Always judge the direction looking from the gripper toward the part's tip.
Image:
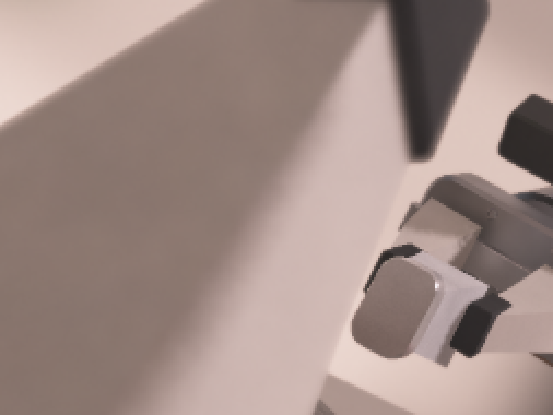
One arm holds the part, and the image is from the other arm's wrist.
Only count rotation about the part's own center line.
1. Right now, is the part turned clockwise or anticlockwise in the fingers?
clockwise
